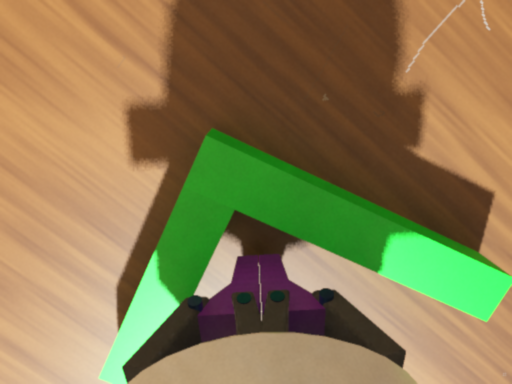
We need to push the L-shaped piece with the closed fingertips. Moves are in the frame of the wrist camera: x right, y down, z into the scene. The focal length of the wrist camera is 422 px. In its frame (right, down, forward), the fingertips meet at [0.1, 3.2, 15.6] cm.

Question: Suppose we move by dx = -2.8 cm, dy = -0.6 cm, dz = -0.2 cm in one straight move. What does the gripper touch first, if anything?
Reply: The L-shaped piece

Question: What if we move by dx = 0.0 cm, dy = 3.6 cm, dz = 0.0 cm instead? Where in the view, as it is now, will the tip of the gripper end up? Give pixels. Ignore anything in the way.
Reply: [259, 374]

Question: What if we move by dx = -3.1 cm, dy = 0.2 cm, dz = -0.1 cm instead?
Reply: [175, 284]
